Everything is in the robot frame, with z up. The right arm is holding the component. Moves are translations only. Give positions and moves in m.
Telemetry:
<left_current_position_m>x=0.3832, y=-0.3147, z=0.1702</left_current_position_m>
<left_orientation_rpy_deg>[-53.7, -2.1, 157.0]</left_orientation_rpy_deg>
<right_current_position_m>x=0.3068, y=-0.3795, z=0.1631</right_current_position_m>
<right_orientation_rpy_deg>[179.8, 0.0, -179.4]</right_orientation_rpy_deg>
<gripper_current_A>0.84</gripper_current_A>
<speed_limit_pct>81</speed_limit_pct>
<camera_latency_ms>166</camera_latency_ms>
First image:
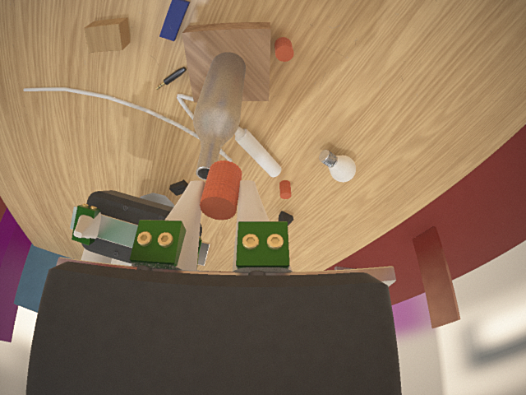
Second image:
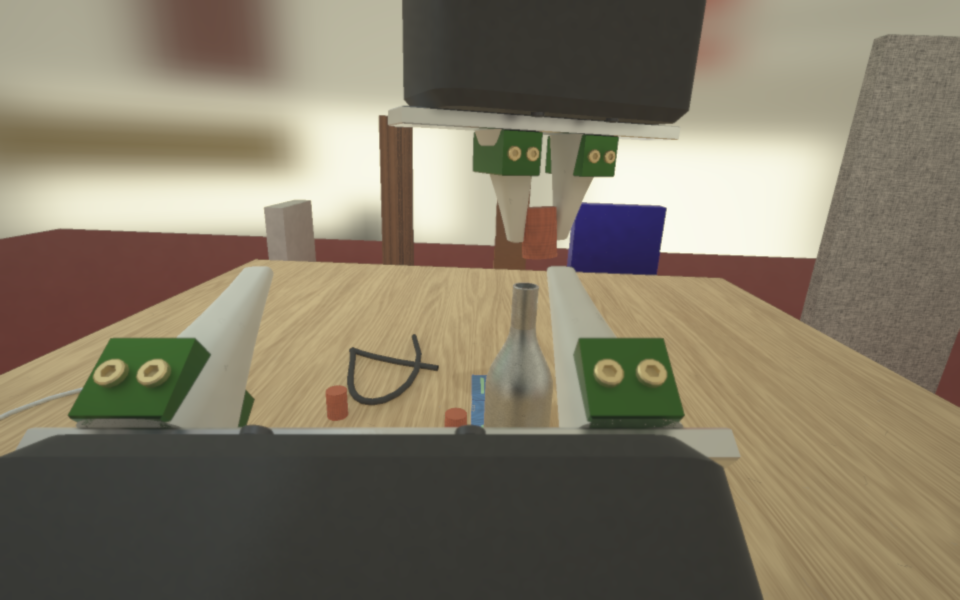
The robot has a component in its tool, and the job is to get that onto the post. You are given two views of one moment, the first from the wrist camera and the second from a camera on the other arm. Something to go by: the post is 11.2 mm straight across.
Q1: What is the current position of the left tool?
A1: x=0.3832, y=-0.3147, z=0.1702

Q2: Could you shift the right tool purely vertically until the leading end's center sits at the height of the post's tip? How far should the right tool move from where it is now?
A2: x=0.0000, y=0.0000, z=-0.0096

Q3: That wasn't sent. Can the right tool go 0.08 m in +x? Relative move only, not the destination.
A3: x=0.0800, y=0.0000, z=0.0000

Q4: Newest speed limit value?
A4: 81%
